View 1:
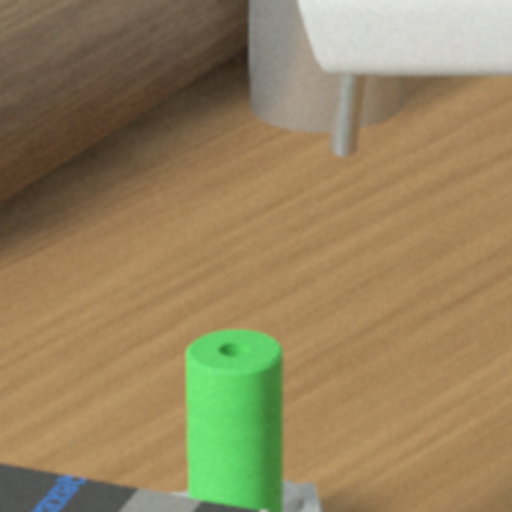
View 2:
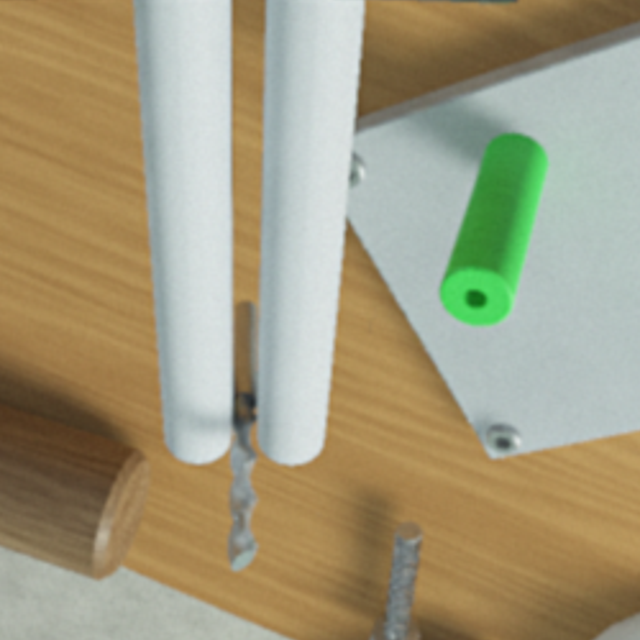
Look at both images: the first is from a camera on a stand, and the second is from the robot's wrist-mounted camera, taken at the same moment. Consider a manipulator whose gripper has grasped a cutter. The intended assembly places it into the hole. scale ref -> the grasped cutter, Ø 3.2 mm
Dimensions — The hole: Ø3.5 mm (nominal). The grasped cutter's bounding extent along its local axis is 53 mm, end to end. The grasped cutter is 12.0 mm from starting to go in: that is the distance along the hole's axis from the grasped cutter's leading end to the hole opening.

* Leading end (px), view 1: (343, 148)
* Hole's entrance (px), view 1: (234, 349)
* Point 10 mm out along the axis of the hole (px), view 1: (233, 266)
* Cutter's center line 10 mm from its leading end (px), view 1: (350, 83)
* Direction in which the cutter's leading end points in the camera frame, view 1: [0.08, 0.57, 0.81]
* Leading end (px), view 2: (245, 309)
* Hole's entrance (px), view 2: (475, 298)
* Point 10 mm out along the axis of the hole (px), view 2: (461, 345)
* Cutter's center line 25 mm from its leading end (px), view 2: (244, 410)
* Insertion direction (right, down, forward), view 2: [0.33, -0.66, 0.68]
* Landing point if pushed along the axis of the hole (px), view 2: (272, 257)
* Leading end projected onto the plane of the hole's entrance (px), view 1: (341, 244)
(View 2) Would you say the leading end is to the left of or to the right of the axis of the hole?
Left
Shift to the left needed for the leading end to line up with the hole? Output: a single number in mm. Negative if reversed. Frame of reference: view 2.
-29
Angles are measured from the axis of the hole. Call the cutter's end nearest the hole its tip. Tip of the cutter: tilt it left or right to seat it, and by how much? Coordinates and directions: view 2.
Right by 14°
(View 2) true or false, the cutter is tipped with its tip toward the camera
false
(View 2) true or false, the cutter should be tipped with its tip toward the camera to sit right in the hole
true
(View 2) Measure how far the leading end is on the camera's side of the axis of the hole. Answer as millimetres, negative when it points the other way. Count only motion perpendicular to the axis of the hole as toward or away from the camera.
-7
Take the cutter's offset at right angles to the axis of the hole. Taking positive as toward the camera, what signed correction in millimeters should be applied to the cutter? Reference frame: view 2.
+7 mm
